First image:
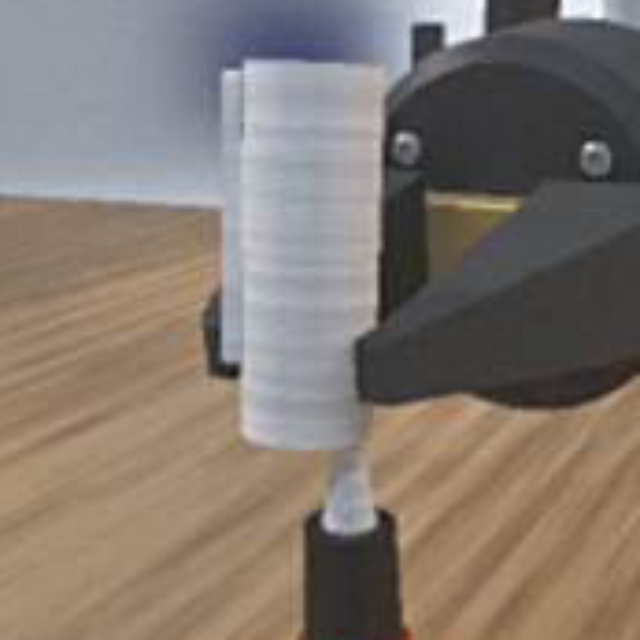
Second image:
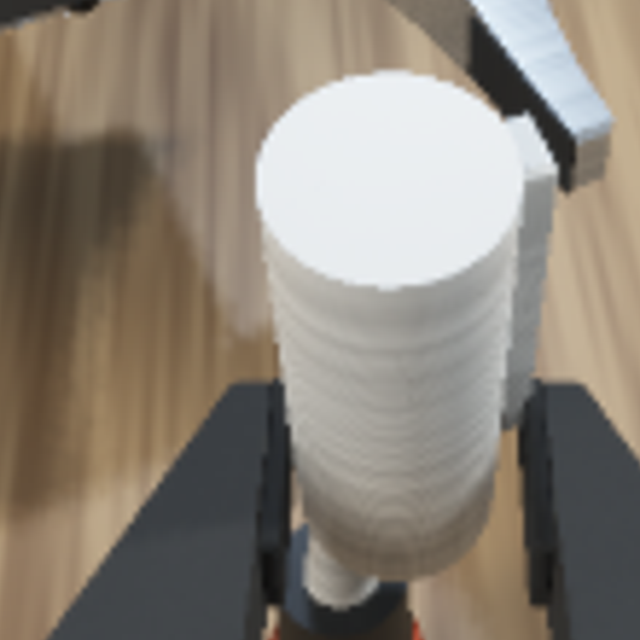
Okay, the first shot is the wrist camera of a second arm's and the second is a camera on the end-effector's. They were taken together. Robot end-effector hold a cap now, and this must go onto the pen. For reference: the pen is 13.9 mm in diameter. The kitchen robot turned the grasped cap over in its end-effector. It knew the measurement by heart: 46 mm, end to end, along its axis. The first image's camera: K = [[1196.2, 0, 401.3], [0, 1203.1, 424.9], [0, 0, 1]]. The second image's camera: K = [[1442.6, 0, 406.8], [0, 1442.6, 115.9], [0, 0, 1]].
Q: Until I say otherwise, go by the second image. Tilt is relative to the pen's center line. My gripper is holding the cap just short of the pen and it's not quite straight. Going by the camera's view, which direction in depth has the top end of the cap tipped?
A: Toward the camera
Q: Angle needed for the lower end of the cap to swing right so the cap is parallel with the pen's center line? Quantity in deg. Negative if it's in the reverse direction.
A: -1
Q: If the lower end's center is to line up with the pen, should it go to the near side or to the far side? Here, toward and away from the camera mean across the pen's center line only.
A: Near side
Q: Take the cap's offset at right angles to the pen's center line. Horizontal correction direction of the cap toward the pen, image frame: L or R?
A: L
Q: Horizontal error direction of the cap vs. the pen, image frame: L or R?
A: R
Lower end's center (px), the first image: [307, 433]
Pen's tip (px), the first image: [347, 443]
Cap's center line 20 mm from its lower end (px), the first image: [310, 280]
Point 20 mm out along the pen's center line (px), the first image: [341, 290]
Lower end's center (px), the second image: [396, 489]
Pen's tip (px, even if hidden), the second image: [338, 510]
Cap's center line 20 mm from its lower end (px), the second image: [394, 376]
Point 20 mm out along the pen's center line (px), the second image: [331, 378]
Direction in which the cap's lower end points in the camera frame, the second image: [0.00, 0.64, 0.77]
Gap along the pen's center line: 0.9 mm
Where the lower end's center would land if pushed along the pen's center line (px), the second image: [396, 494]
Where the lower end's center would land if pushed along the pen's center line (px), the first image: [307, 440]
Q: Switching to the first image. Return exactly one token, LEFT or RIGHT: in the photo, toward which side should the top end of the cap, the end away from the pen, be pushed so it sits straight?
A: LEFT
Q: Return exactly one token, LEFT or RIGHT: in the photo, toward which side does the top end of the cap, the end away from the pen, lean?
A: RIGHT
